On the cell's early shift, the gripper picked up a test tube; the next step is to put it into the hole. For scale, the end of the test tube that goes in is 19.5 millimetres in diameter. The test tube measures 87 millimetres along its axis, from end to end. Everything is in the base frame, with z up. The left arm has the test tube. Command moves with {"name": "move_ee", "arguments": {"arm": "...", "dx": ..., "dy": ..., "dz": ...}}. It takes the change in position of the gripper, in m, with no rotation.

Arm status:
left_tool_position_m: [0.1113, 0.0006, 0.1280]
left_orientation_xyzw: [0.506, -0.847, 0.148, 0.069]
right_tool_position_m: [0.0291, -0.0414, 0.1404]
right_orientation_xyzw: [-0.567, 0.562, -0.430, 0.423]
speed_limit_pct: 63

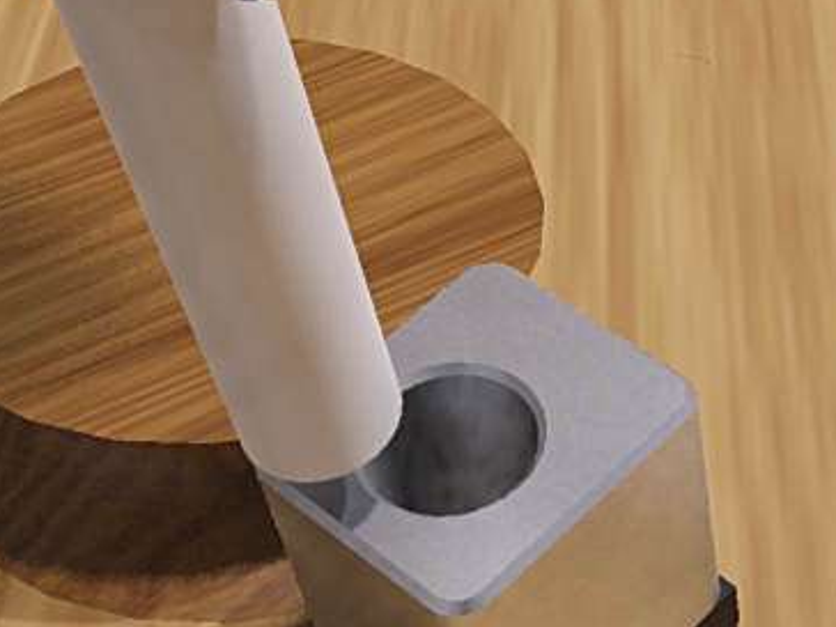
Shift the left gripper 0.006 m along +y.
{"name": "move_ee", "arguments": {"arm": "left", "dx": 0.0000, "dy": 0.0060, "dz": 0.0000}}
